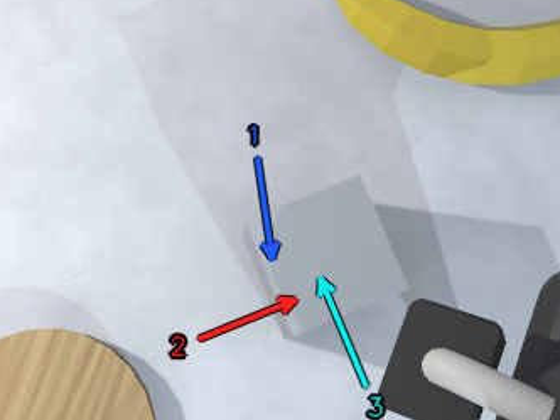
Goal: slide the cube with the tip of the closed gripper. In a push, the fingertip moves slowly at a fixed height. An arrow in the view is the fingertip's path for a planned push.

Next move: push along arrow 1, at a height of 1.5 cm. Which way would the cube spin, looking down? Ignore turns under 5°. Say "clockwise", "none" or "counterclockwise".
counterclockwise
